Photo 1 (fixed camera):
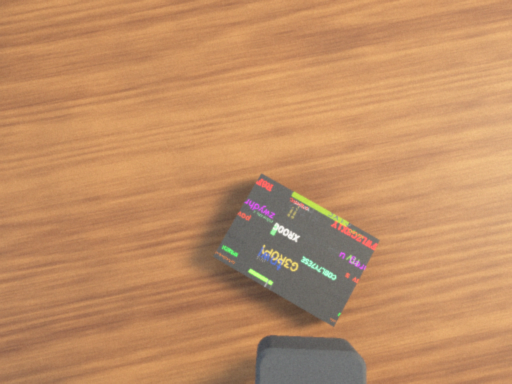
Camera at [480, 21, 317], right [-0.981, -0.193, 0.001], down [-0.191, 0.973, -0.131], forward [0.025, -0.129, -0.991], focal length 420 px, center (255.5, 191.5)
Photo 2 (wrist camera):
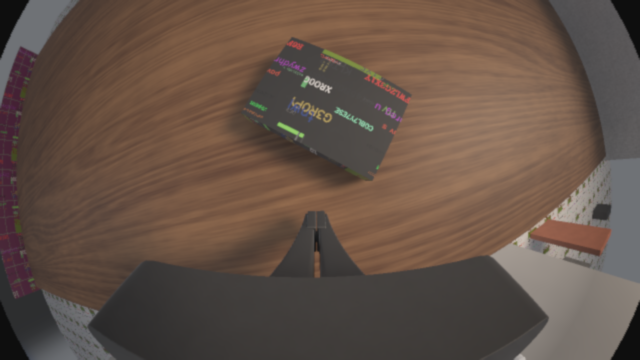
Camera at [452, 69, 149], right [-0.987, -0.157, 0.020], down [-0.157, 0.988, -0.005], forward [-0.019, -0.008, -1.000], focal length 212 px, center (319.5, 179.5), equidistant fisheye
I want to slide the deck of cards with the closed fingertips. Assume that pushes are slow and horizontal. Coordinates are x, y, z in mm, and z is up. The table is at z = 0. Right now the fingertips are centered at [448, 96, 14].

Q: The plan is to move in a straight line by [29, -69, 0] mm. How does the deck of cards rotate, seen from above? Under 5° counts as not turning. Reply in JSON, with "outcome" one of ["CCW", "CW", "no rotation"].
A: {"outcome": "CW"}

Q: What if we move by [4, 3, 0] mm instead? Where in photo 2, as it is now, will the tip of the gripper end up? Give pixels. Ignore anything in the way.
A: [309, 226]

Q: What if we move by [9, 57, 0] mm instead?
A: [292, 295]
